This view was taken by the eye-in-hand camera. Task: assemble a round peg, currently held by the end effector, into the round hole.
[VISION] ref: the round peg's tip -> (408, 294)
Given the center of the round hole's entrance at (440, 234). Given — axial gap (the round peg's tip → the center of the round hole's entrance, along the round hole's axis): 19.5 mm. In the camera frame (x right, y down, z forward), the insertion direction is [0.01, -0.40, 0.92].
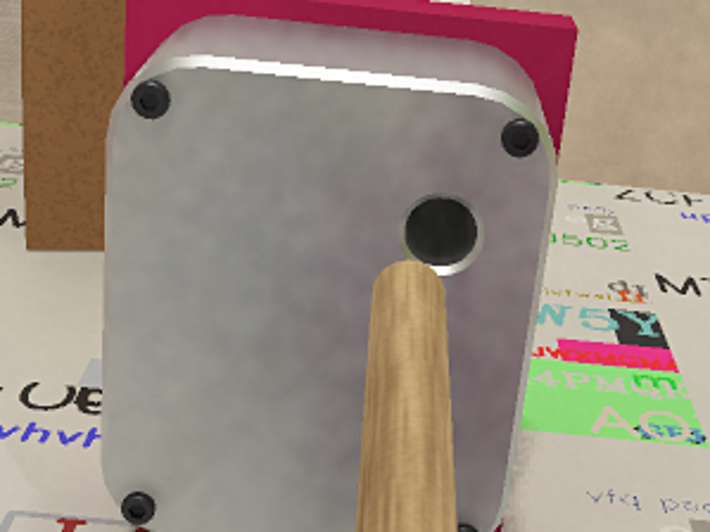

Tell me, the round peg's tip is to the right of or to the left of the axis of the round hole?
Left
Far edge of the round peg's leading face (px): (408, 327)
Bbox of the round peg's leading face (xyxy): [372, 260, 444, 327]
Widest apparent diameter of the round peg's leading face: 73 px
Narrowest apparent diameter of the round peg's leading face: 67 px
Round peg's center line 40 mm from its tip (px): (406, 482)
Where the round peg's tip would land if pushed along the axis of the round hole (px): (410, 234)
